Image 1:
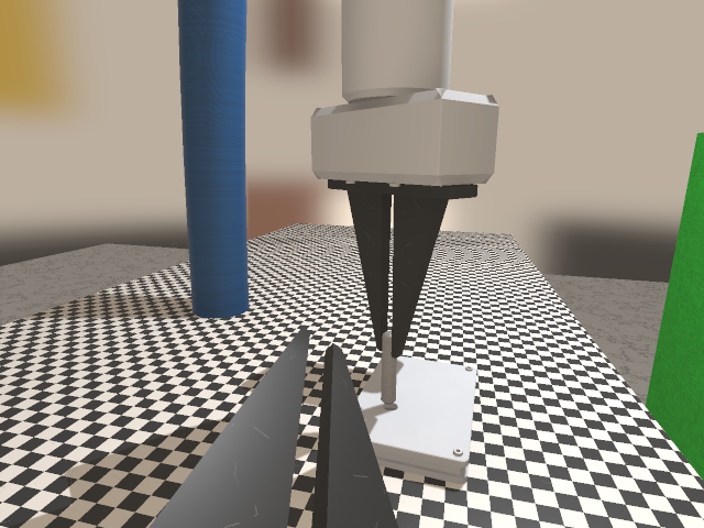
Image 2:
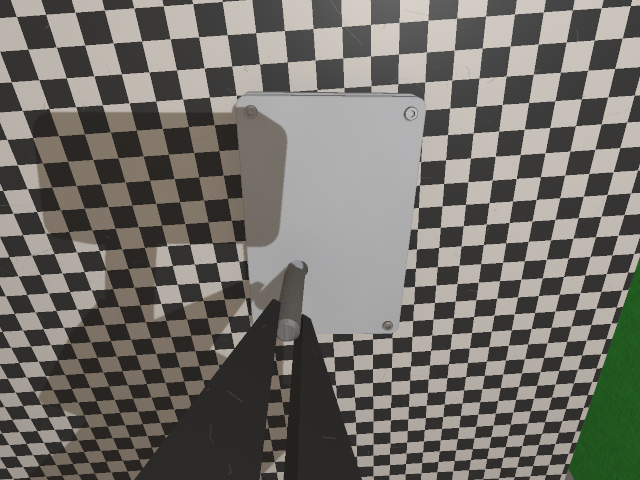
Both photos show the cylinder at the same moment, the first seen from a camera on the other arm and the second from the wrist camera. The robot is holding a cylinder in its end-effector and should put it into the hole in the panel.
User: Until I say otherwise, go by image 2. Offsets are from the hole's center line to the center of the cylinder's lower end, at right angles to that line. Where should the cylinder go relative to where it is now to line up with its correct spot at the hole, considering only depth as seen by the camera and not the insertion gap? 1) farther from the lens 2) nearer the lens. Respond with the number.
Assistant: 2
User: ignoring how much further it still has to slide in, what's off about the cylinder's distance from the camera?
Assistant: it's too far
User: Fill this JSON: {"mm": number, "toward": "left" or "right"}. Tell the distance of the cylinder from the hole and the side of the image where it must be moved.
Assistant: {"mm": 1.1, "toward": "right"}
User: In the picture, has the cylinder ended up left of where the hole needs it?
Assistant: Yes
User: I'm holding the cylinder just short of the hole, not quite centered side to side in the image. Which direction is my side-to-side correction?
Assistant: Rightward.
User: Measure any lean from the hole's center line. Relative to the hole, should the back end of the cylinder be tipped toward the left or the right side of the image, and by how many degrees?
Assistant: Toward the right side, 2 degrees
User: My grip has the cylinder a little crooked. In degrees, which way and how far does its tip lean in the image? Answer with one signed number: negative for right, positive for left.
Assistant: -2°
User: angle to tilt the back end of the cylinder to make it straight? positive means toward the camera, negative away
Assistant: -5°
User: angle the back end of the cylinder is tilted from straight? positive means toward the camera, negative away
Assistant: +5°
